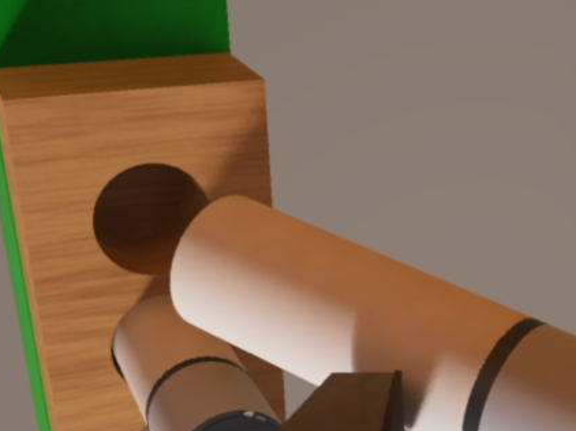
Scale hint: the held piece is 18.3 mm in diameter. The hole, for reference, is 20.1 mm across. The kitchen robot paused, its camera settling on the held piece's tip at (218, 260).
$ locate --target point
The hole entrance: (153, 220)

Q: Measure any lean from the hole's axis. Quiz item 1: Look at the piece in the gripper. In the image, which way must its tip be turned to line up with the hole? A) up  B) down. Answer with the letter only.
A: B
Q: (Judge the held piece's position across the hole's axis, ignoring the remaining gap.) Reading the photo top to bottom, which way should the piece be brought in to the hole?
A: Toward the bottom
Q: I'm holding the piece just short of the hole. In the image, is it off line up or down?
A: up
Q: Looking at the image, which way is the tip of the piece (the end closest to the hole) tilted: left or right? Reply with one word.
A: left
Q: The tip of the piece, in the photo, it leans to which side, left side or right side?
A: left
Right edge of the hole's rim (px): (211, 211)
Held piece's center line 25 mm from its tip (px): (368, 328)
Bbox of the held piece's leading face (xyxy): [168, 194, 264, 324]
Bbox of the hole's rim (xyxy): [92, 162, 211, 275]
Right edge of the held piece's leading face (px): (265, 234)
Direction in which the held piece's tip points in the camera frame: [-0.84, -0.38, 0.39]
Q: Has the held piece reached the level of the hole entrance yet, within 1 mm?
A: No
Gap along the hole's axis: 49.3 mm
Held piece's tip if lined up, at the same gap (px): (230, 333)
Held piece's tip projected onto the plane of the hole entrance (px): (142, 159)
